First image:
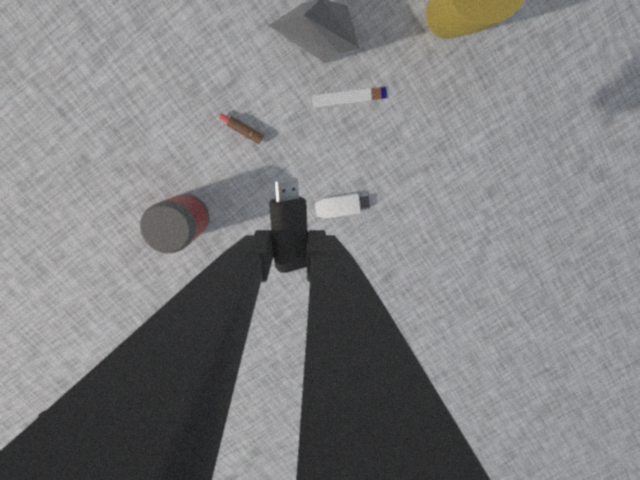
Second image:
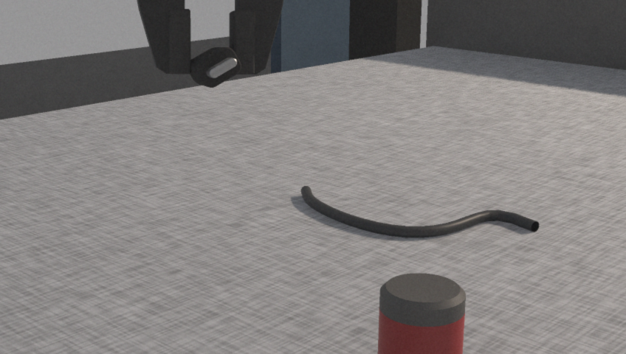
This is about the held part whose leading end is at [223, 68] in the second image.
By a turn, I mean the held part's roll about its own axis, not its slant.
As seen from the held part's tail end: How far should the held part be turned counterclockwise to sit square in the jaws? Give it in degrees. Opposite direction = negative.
30
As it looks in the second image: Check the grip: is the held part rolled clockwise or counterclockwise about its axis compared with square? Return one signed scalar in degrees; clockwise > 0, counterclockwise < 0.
-30
